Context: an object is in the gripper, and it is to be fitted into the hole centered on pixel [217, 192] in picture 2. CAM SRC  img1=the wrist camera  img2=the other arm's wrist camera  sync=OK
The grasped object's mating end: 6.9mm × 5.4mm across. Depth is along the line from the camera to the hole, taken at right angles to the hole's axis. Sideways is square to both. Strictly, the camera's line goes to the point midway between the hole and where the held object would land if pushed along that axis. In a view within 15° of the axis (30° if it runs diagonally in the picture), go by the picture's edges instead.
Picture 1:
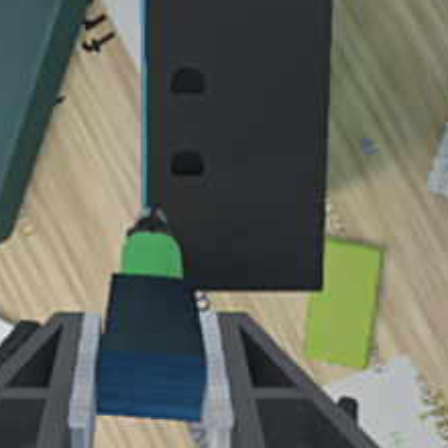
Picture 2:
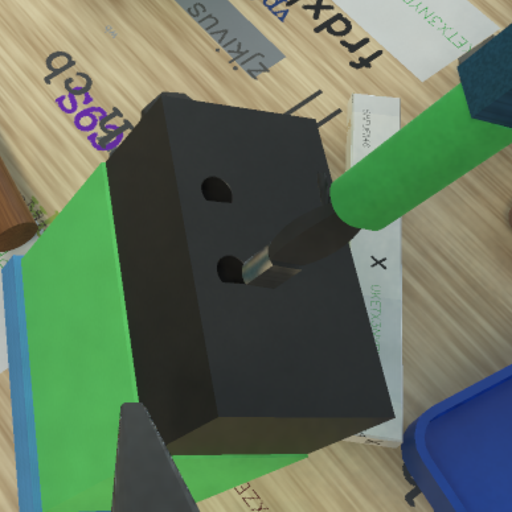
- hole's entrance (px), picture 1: (188, 84)
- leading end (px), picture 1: (150, 224)
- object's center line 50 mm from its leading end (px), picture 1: (150, 289)
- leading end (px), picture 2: (258, 276)
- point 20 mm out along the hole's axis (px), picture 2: (270, 142)
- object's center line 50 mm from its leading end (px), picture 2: (466, 126)
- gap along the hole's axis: 18.4 mm
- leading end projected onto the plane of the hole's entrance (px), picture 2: (205, 315)
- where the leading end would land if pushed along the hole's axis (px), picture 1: (150, 207)
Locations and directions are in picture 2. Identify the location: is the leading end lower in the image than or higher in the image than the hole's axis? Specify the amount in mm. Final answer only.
lower, 17.1 mm
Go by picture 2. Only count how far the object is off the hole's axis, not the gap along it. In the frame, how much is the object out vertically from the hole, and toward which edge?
17.1 mm, toward the bottom edge
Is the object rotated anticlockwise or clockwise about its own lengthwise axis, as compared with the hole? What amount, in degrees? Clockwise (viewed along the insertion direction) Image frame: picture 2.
clockwise, 5°
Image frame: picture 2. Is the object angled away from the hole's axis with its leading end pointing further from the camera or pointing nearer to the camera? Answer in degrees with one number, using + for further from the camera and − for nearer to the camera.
0
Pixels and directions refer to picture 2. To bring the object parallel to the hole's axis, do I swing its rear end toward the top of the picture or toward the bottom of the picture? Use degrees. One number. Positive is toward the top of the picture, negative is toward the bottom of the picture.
0
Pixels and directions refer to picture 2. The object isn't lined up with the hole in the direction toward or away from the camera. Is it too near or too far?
Too near
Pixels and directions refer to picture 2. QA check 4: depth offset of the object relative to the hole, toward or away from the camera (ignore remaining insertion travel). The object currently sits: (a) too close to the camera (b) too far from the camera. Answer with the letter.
a
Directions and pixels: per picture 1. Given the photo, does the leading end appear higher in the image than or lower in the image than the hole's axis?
lower
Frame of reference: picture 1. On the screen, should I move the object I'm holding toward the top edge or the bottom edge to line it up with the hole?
top
